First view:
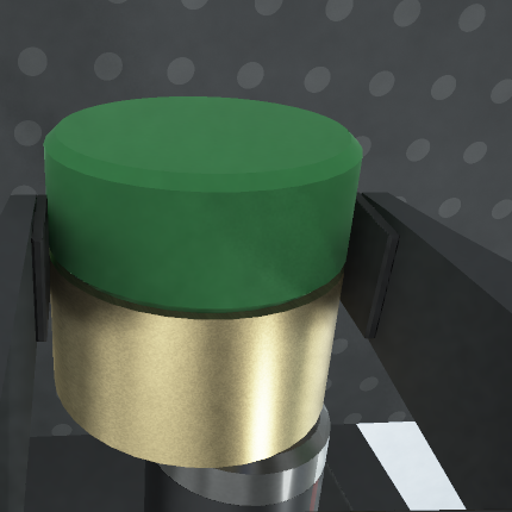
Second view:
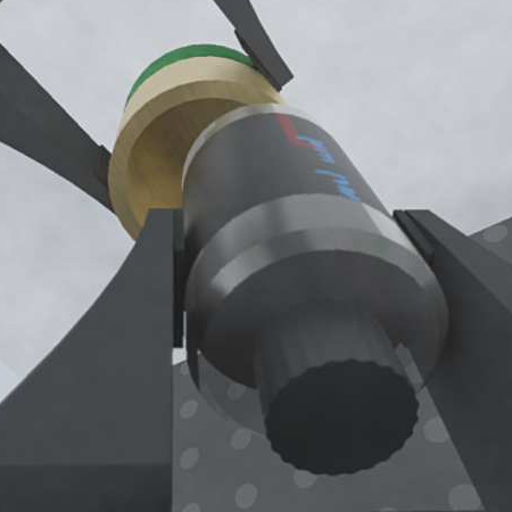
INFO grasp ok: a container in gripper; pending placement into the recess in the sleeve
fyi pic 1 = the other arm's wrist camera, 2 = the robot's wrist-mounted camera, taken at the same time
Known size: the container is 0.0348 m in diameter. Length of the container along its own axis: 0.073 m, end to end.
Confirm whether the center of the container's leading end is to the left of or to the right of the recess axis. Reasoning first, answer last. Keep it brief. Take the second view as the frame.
Leading end at (261, 179), recess at (211, 183)
Gap along the axis ≈ 9.4 mm
Pushed straight in, it lands at (256, 164)
Its miss has a component of 48.5 px right
Scale that way ≈ 4.32 px/mm
Offset = 48.5 / 4.32 = 11.2 mm
So: Right
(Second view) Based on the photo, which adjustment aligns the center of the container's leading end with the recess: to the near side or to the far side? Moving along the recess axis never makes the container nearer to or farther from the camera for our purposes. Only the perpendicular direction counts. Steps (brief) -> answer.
The second view: leading end at (261, 179), recess at (211, 183)
The first view: leading end at (236, 399), recess at (185, 370)
Let g be the gap along the axis, d the offset away from the second view's camera, and s the offset to the right in the second view
s ≈ 11.2 mm
In the second view it looks 0.8 mm out along the axis: 0.38 g + 0.92 d - 0.09 s = 0.8
In the first view it looks 4.6 mm out along the axis: 0.81 g - 0.47 d - 0.35 s = 4.6
Solving: g = 9.4 mm, d = -1.9 mm
So: Far side
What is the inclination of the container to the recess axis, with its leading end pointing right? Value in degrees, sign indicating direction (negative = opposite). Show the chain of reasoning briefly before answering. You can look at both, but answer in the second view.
Leading end at (261, 179)
50 mm back along its center line: (304, 307)
If it were straight, that would be at (304, 308)
The difference has a component of 0.3 px right
At about 6.94 px/mm, that's 0.3 / 6.94 = 0.0 mm
Its tail end leans asin(0.0 / 50) = 0° that way
So: 0
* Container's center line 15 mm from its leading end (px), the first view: (231, 459)
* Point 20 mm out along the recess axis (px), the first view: (180, 455)
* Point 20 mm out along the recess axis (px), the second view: (216, 219)
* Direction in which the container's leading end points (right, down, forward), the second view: [-0.03, -0.45, 0.89]
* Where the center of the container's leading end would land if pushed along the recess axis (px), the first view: (240, 358)
